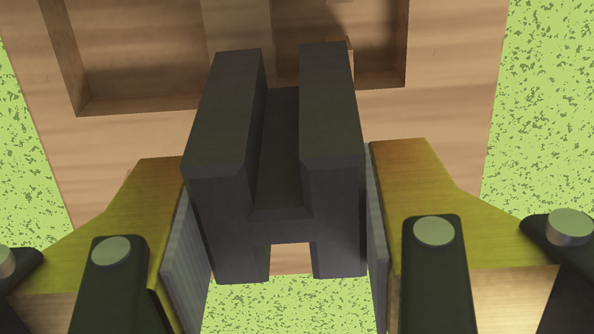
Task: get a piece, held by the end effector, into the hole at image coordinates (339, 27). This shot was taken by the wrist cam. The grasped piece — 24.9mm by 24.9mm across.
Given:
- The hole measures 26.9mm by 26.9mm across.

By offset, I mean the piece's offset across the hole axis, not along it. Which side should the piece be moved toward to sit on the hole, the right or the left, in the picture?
right
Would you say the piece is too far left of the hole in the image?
Yes
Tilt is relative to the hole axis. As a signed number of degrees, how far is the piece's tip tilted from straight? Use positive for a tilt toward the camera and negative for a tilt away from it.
+8°
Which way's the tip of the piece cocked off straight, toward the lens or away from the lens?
Toward
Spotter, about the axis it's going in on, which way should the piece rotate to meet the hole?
Clockwise
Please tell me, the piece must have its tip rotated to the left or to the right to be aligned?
To the left.
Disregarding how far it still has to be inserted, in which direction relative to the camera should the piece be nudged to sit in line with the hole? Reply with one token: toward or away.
toward
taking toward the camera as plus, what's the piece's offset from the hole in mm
-13 mm
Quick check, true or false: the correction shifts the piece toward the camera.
True
